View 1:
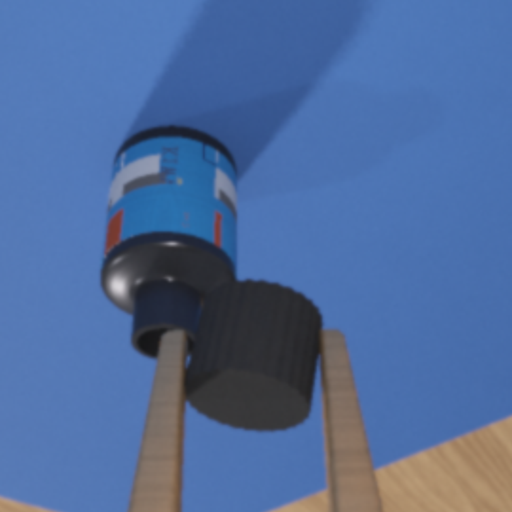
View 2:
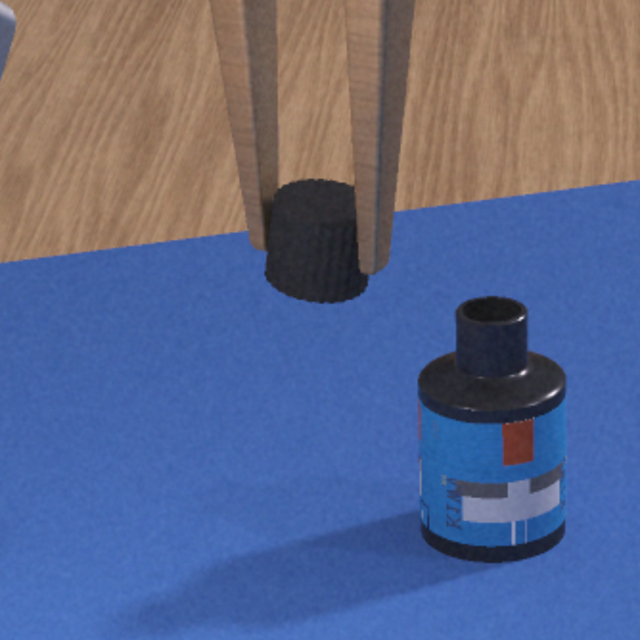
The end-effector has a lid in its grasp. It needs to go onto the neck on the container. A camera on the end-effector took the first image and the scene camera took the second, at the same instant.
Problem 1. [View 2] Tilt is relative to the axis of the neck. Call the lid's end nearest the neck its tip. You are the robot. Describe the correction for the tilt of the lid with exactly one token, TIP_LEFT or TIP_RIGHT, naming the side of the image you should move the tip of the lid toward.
TIP_RIGHT
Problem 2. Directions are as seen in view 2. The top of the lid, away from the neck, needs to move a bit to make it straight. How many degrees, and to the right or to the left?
8.8° to the left
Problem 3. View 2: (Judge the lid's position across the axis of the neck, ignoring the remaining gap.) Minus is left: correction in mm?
35.6 mm
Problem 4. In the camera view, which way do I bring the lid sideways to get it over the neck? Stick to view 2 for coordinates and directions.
To the right
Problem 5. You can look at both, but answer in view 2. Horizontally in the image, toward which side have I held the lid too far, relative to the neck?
The left.
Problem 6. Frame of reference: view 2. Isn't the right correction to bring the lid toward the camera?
No
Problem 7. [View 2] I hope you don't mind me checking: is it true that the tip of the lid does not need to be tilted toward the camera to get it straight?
No
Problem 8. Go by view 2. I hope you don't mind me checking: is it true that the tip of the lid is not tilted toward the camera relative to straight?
Yes
